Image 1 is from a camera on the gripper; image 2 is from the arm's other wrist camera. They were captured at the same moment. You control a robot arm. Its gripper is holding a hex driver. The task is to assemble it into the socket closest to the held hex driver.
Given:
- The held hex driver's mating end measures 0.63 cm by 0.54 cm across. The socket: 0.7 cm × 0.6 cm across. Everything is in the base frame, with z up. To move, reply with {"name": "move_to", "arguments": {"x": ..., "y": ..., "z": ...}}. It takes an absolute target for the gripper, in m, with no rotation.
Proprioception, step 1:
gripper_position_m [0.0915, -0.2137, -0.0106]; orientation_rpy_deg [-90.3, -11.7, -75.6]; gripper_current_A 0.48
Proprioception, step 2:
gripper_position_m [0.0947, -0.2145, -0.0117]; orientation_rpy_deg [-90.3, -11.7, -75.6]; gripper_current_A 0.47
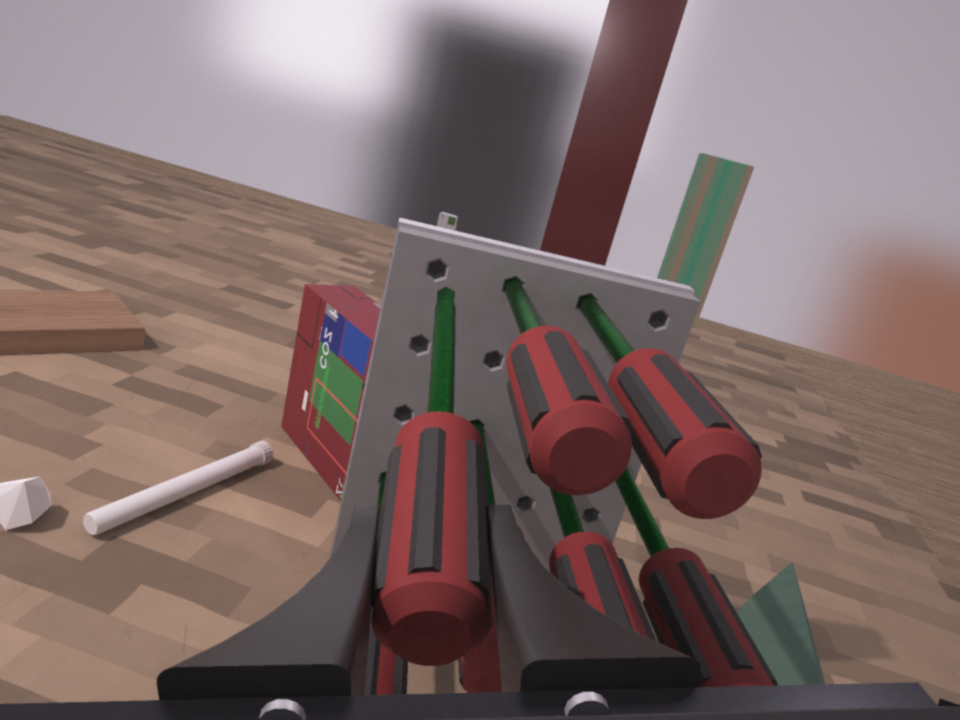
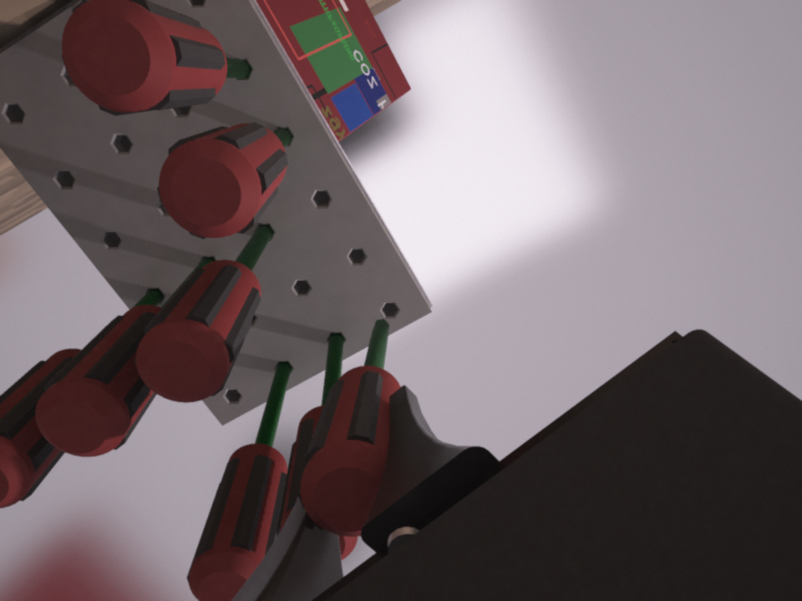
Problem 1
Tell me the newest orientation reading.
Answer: [-90.3, -11.7, -75.6]
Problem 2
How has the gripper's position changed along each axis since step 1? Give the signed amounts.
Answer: [0.0032, -0.0008, -0.0011]
